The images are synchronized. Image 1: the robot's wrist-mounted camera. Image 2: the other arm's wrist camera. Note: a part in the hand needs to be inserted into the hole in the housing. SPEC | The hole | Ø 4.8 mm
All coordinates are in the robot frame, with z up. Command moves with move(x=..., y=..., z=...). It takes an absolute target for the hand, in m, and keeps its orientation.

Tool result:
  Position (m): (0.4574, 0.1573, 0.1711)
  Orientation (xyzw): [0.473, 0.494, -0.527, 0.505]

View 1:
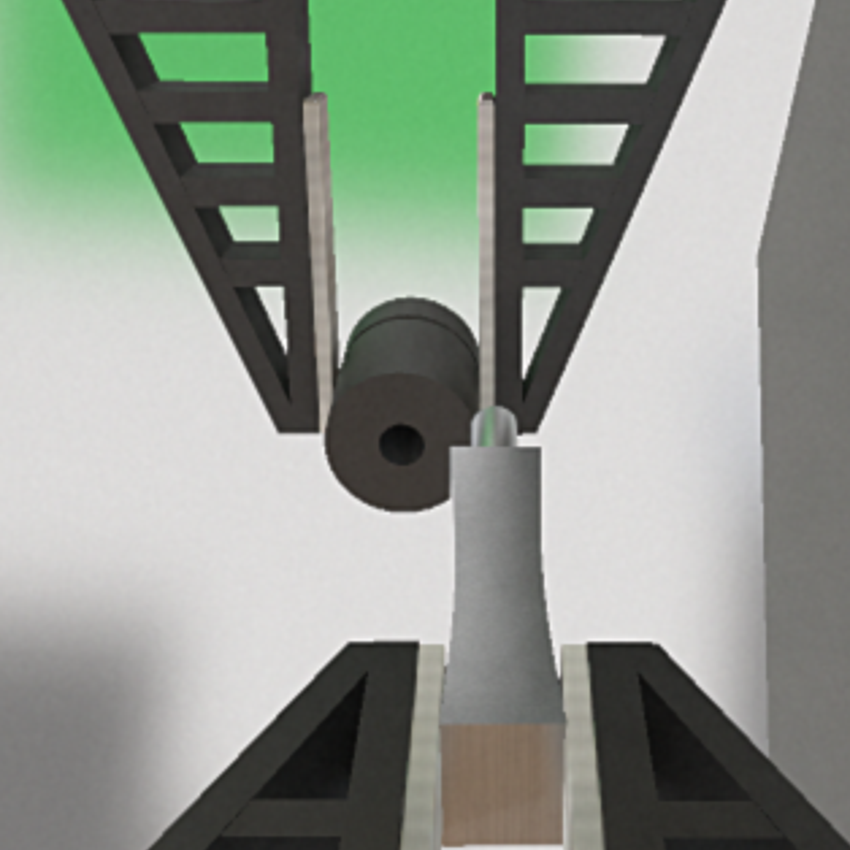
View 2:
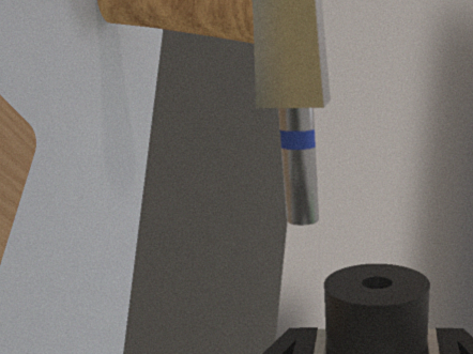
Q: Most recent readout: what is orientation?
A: [0.473, 0.494, -0.527, 0.505]
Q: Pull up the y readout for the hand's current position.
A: 0.1573 m
